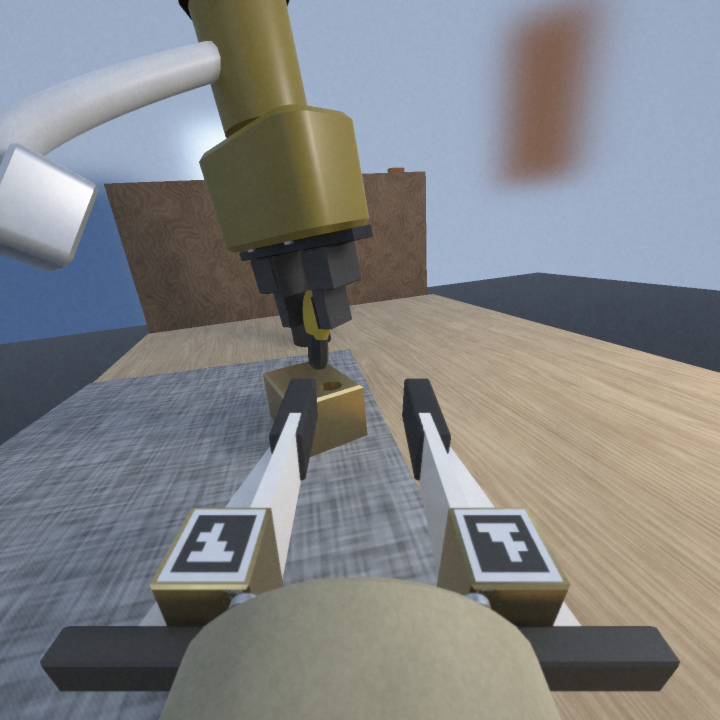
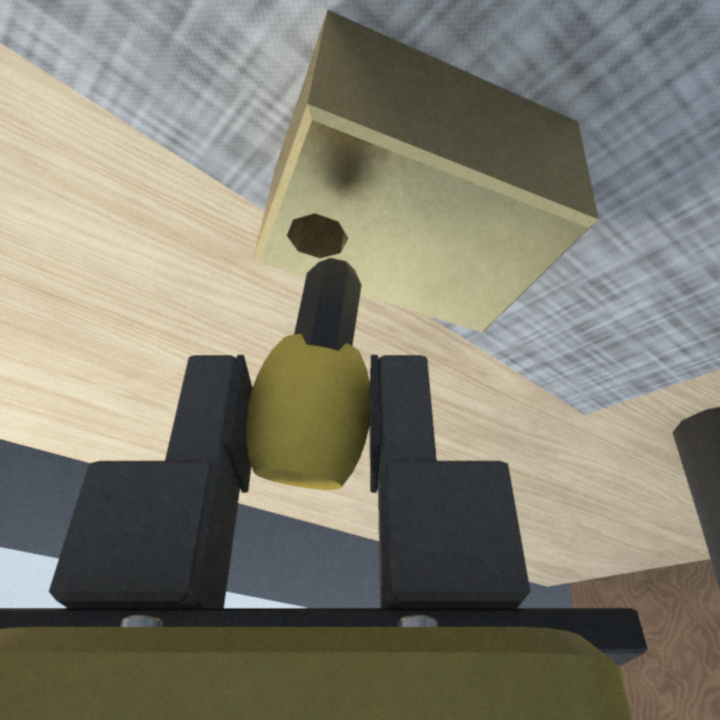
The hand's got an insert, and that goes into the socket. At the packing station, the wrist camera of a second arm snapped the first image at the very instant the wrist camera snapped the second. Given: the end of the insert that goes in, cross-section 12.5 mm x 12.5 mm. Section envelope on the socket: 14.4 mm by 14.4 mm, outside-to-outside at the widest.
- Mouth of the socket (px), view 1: (331, 385)
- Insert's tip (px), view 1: (318, 367)
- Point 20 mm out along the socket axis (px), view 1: (327, 358)
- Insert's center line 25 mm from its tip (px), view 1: (317, 330)
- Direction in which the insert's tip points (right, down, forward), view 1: [0.00, 0.95, 0.32]
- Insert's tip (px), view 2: (335, 270)
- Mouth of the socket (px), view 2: (317, 236)
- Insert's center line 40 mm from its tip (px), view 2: (306, 432)
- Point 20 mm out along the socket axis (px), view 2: (307, 299)
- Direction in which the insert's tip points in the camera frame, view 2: [0.12, -0.87, 0.48]
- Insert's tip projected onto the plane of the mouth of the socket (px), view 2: (341, 228)
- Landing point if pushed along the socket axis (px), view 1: (321, 385)

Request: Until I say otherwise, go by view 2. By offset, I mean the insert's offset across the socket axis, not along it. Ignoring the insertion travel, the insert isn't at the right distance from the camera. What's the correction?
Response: Move it farther from the camera.

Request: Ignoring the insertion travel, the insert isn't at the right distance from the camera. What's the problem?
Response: It's too close to the camera.

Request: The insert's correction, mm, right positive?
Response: -5 mm

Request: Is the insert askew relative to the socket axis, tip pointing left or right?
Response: Right

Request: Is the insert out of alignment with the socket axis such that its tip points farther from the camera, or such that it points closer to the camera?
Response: Closer

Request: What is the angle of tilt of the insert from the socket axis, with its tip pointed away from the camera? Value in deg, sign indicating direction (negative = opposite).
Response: -4
